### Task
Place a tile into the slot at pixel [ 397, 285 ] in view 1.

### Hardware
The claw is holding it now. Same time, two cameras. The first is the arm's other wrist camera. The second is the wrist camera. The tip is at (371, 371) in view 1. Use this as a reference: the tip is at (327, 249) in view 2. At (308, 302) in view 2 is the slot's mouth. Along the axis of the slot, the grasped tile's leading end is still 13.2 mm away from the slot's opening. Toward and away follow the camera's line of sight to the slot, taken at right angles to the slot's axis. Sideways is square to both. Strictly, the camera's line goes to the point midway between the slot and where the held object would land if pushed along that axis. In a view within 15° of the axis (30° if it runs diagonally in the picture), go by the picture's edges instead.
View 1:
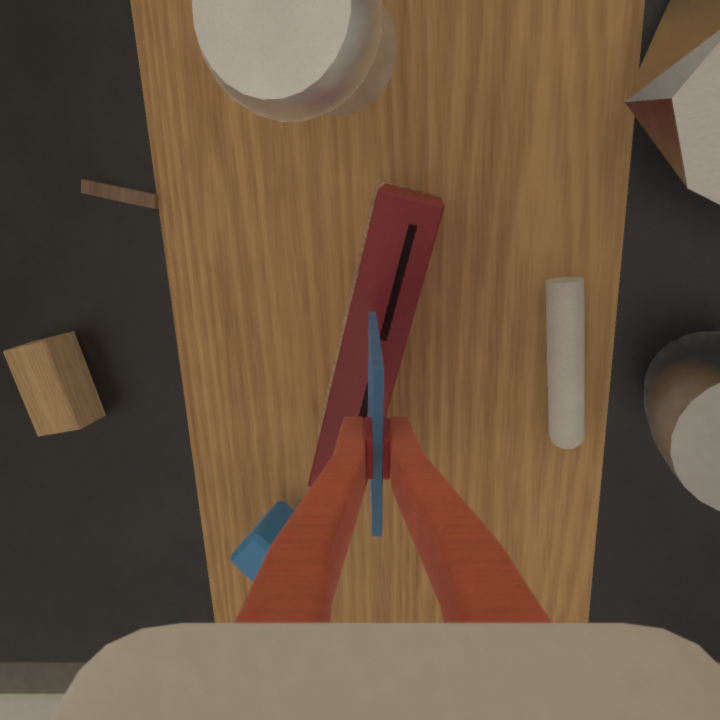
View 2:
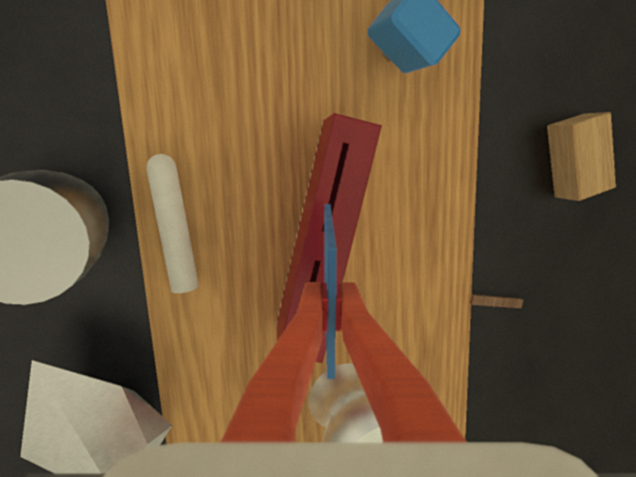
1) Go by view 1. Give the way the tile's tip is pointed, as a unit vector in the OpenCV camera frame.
[0.00, -0.26, 0.97]
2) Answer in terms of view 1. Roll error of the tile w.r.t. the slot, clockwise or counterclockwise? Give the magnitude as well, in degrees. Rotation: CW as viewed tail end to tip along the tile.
14 degrees counterclockwise
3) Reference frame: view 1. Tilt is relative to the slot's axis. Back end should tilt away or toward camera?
away
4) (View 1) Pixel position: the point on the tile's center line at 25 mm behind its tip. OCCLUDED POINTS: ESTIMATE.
(373, 389)
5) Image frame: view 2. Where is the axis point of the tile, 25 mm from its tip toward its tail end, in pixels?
(328, 264)
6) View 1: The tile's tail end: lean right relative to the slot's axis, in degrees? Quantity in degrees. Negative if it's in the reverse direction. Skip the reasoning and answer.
5
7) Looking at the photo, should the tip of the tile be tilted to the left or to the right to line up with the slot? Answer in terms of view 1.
To the right.
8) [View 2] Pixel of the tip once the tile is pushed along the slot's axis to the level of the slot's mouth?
(324, 245)
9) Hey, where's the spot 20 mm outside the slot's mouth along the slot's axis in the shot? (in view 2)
(310, 314)
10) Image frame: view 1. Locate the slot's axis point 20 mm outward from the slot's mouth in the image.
(395, 296)
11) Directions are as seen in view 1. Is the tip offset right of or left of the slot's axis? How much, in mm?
3 mm left
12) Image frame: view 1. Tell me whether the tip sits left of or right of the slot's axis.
left
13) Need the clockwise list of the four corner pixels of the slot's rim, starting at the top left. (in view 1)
(409, 223), (417, 226), (386, 342), (378, 340)
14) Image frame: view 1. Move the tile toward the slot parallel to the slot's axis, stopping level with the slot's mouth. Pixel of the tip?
(374, 360)
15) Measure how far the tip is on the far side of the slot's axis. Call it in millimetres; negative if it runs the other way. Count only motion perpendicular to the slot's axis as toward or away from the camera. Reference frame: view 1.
35
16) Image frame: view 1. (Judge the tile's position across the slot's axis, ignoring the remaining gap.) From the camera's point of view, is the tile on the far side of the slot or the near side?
The far side
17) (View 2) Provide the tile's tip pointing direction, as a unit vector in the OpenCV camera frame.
[0.00, -0.26, 0.97]
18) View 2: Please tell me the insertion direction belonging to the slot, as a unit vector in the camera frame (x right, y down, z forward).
[-0.10, -0.18, 0.98]
